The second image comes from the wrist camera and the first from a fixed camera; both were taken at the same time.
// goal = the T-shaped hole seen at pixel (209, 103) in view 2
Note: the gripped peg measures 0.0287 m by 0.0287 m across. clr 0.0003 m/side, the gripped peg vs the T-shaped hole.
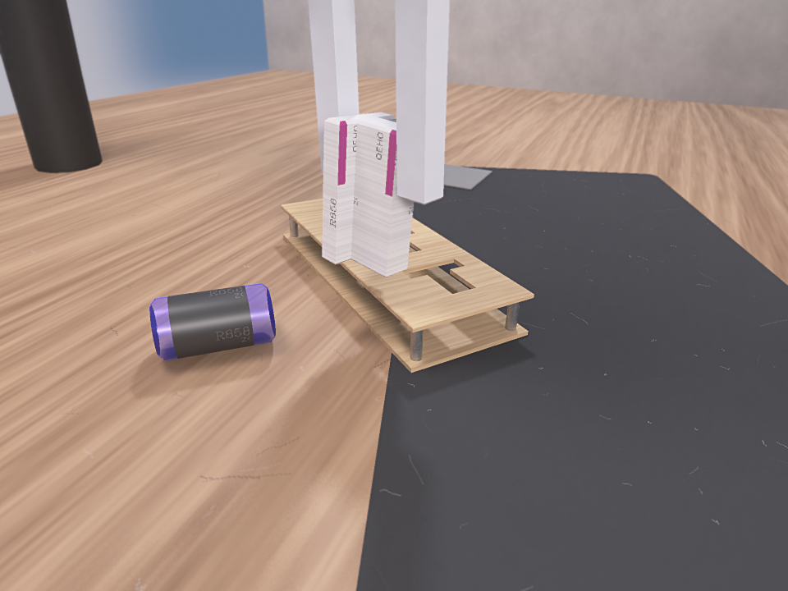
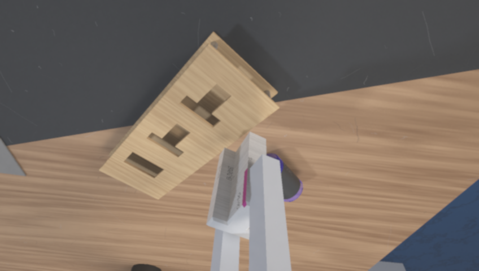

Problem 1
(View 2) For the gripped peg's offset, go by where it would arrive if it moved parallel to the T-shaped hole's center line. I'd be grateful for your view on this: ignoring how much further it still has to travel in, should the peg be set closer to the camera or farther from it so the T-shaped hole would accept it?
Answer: closer

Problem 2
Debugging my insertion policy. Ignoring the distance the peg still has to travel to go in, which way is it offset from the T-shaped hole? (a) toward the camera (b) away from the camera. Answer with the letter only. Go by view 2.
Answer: b

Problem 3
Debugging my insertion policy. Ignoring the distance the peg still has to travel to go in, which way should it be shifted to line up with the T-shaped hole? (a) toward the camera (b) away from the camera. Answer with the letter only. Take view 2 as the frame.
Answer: a

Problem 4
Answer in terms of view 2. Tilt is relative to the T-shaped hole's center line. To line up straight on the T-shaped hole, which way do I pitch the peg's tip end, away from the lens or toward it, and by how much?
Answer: Toward the lens, 3°

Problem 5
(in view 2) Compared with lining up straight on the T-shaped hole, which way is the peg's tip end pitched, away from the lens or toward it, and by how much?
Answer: Away from the lens, 3°

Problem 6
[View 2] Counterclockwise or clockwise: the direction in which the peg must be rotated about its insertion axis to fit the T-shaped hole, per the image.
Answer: clockwise

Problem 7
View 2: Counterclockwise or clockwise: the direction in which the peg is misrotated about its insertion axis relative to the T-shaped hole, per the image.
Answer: counterclockwise

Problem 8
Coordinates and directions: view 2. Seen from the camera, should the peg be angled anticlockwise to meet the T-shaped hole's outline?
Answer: No

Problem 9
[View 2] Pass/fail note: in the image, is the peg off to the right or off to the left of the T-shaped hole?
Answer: Off to the right
